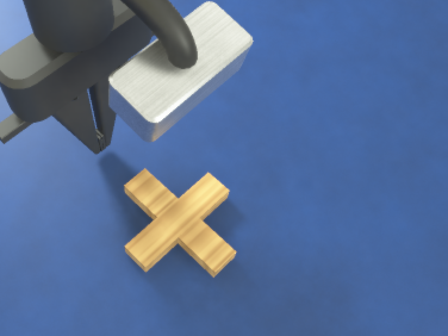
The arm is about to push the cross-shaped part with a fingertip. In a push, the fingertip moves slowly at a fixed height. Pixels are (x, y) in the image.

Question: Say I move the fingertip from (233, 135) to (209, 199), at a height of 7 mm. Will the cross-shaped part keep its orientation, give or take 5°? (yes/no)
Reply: no

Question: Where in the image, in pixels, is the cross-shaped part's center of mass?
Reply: (178, 220)
